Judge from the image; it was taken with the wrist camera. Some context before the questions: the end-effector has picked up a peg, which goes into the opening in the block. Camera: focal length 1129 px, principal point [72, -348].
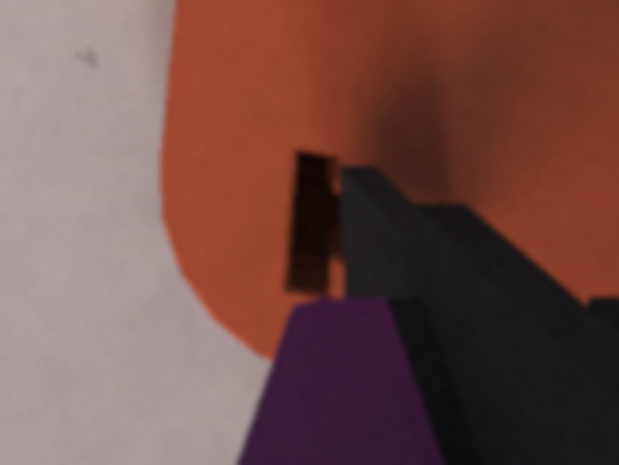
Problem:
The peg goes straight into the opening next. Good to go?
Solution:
Not yet. Tilt the peg's back end 9.0 degrees to the left and 5.2 degrees toward the top of the picture, pivoting on its leading end. Roll it 7.0 degrees clockwise, as seen from its back end. Move the peg 3 mm to the left. Then guide it straight in.
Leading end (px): [405, 232]
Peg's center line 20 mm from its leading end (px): [511, 348]
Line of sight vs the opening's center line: 11.2 degrees
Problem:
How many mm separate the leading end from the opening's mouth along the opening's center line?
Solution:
Hard to tell from nearly end-on: about 0 to 8 mm. A look from the side would help.
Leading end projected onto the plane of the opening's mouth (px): [399, 223]
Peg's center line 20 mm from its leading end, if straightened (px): [449, 309]
